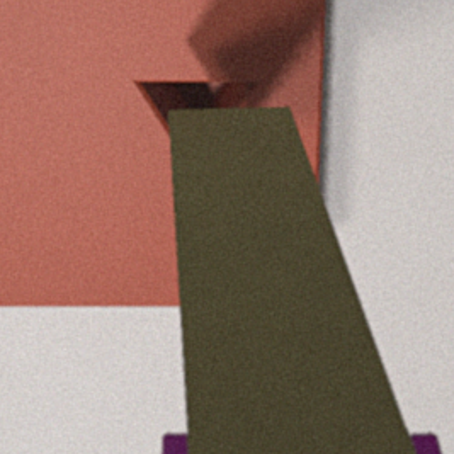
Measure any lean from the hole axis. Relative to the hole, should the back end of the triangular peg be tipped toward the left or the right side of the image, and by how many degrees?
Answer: Toward the left side, 4 degrees
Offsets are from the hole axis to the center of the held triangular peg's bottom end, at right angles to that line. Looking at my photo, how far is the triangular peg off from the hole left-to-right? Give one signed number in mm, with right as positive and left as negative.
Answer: +7.3 mm
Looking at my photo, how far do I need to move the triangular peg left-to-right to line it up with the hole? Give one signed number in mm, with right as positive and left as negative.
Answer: -7.3 mm
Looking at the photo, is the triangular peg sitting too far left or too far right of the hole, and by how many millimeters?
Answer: Too far right, 7.3 mm
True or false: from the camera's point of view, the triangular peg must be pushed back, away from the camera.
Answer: True
